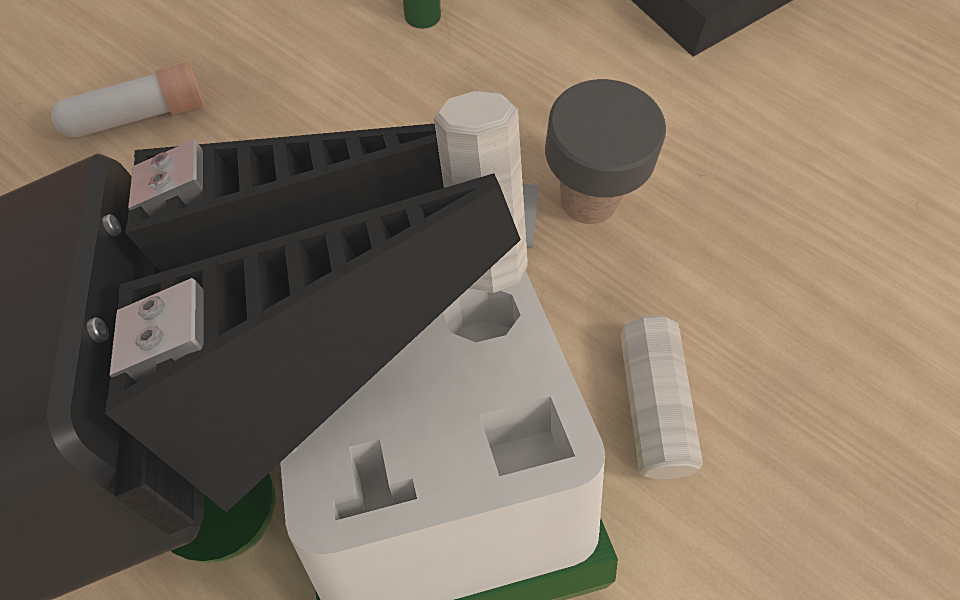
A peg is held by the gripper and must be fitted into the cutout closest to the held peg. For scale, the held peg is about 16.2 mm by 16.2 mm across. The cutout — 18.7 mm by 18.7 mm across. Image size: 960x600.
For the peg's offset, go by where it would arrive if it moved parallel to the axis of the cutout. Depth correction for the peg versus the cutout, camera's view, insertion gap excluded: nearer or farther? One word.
nearer
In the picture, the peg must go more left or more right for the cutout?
More left
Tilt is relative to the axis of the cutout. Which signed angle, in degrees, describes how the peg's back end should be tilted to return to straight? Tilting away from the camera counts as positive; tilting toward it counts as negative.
-2.7°
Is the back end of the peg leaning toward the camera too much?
No
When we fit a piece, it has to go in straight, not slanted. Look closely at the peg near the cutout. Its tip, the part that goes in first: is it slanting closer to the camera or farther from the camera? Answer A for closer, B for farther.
A
